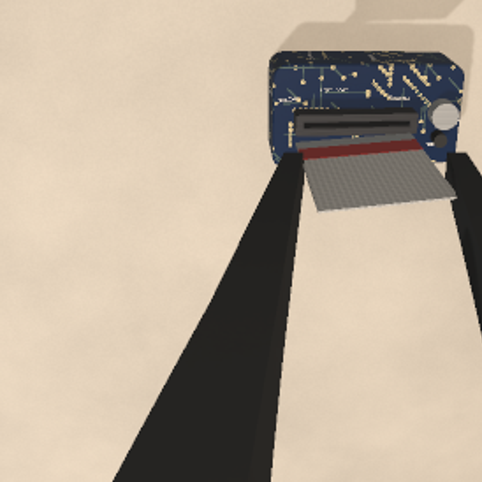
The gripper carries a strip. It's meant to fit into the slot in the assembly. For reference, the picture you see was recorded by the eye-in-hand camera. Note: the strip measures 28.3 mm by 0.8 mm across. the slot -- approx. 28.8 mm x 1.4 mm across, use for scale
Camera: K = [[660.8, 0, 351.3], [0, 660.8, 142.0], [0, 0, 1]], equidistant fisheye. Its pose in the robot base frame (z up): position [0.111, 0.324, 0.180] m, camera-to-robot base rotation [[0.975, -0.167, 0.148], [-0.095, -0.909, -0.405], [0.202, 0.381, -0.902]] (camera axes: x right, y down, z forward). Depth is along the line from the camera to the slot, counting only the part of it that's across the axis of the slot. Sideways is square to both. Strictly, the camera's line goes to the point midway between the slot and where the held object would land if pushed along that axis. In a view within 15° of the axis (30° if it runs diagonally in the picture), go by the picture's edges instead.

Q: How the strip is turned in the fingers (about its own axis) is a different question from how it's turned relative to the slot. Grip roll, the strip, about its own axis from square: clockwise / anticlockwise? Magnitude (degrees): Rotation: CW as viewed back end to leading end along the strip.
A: 0°
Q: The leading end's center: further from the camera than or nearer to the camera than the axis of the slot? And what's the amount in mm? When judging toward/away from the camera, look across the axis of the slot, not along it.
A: 5.1 mm nearer
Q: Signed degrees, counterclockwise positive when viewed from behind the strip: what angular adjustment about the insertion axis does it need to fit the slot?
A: -3
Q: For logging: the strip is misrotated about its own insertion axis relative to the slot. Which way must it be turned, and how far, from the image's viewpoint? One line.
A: clockwise 3 degrees
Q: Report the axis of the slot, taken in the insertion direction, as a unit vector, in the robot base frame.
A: [0.00, 0.00, -1.00]
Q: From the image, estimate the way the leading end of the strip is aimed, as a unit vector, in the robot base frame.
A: [0.00, 0.00, -1.00]
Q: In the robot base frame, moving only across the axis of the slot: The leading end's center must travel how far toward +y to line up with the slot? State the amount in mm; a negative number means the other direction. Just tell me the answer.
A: -3.8
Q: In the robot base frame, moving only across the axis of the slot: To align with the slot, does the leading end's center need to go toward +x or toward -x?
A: +x
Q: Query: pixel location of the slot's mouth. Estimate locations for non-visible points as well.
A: [358, 124]
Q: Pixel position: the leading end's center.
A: [354, 139]
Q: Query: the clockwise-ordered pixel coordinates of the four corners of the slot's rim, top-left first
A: [304, 123], [410, 121], [409, 126], [304, 128]
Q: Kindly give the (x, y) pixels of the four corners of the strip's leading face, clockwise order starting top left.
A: [297, 142], [409, 133], [409, 136], [297, 145]
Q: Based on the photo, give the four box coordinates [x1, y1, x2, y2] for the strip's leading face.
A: [297, 133, 409, 145]
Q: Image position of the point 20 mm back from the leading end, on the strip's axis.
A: [373, 174]
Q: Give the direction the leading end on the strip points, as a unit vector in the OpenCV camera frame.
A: [-0.20, -0.38, 0.90]
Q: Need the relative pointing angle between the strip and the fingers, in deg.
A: 12
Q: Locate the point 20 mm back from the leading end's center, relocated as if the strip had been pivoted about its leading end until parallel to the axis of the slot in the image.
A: [373, 174]
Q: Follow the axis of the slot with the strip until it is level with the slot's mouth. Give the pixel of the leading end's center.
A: [340, 114]
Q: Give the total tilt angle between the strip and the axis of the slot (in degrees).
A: 0
